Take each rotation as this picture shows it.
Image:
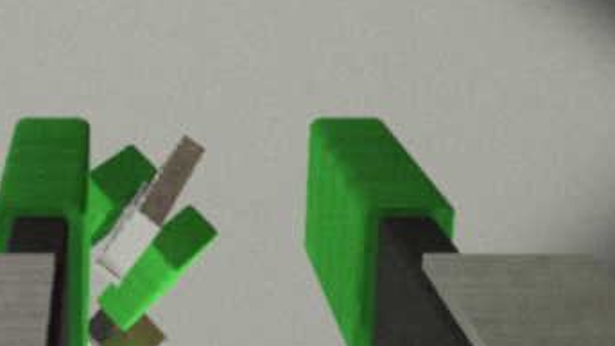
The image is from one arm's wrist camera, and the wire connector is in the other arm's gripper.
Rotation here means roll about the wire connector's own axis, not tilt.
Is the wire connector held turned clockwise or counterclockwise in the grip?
Counterclockwise
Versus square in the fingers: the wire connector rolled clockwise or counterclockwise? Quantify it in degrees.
13.2 degrees counterclockwise
